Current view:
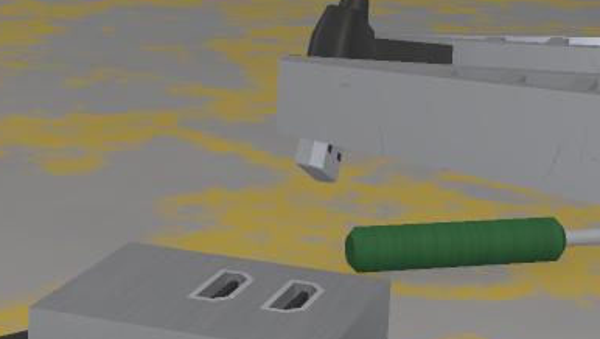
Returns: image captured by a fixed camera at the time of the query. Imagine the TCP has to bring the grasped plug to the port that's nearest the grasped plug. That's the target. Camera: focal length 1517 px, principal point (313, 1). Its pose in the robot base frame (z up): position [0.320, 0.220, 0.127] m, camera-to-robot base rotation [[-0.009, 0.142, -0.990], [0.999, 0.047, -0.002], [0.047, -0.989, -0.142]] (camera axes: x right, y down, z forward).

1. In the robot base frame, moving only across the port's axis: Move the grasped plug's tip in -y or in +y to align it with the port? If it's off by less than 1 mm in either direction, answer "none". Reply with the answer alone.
-y
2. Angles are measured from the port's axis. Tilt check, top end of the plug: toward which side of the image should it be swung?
Left
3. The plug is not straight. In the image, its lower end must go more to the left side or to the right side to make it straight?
right
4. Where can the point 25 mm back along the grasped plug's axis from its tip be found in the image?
(346, 39)
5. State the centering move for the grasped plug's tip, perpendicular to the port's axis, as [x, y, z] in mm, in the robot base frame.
[-1.2, -2.8, 0.0]
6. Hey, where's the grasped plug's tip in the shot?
(317, 174)
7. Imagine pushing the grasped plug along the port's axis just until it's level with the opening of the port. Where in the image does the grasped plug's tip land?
(311, 299)
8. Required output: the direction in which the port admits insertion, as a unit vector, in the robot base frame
[0.00, 0.00, -1.00]
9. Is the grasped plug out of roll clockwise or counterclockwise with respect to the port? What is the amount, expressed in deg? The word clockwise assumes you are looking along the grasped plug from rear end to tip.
Clockwise, 1 deg
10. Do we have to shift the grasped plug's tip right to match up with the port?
No
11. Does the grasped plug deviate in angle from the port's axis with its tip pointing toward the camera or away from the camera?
Toward
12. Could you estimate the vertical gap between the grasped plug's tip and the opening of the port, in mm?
22.9 mm
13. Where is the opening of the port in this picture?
(295, 296)
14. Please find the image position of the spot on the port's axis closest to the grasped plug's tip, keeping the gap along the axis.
(301, 171)
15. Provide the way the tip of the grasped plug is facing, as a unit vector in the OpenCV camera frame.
[-0.21, 0.94, -0.27]
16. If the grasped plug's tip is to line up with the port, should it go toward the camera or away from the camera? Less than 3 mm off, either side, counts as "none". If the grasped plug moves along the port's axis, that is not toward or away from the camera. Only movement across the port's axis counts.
none
